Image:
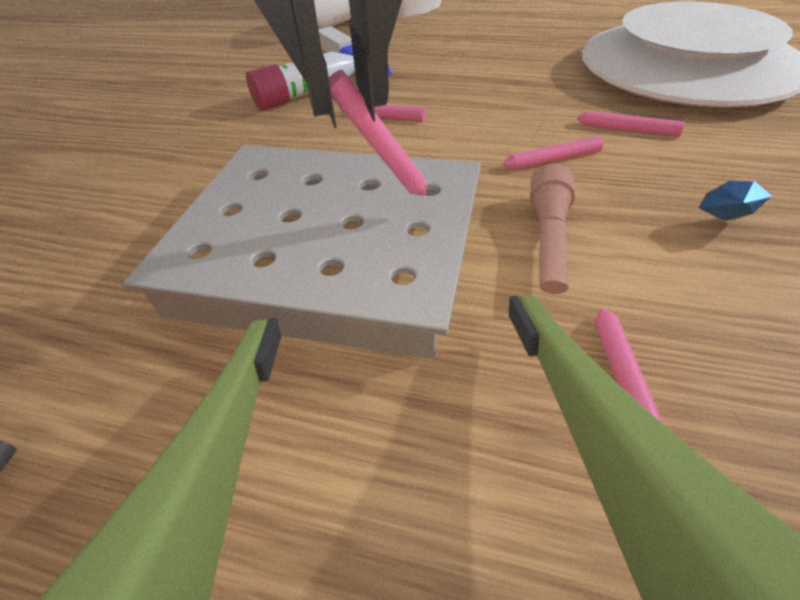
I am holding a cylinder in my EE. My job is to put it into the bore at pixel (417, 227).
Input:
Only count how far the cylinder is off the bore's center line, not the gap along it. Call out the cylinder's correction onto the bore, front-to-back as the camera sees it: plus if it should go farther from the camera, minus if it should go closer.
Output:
-7.9 mm
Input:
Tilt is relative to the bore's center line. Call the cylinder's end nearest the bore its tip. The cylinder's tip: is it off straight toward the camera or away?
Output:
Away, by 7°.
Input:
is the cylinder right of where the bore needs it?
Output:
yes
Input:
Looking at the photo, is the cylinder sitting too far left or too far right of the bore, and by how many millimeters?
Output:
Too far right, 2.1 mm
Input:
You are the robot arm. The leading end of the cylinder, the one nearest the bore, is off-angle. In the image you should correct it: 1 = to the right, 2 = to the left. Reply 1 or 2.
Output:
2
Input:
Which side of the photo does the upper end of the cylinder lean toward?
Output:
The left.
